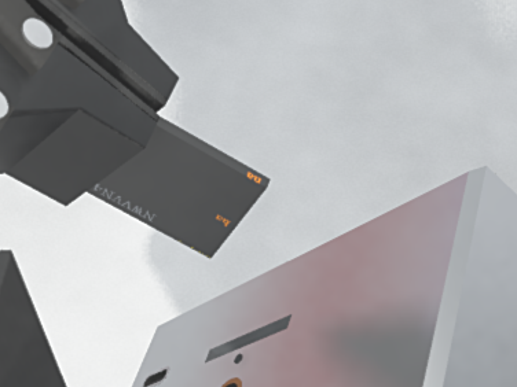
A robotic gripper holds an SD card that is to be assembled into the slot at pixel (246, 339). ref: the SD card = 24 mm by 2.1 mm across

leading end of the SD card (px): [239, 221]
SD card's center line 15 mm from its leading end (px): [162, 179]
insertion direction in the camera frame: [0.72, 0.56, 0.41]
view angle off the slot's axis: 65°
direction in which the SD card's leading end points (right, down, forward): [0.86, 0.47, 0.21]
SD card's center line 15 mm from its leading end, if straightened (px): [172, 169]
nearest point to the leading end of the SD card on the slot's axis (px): [176, 290]
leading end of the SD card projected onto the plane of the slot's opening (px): [308, 274]
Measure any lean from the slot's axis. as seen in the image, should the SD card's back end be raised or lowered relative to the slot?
it should be raised.
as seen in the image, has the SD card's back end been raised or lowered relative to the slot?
it's been lowered.
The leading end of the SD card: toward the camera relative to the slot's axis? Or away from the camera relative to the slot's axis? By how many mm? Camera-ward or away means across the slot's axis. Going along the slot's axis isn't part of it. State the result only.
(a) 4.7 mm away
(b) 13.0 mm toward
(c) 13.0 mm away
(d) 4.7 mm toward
d
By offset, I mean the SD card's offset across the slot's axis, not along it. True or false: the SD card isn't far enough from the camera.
True
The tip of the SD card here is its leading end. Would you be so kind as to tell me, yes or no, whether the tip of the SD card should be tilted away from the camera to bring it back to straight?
Yes
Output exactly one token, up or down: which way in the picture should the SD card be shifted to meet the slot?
down
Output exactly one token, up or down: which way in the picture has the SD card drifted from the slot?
up
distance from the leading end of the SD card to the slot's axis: 17.0 mm
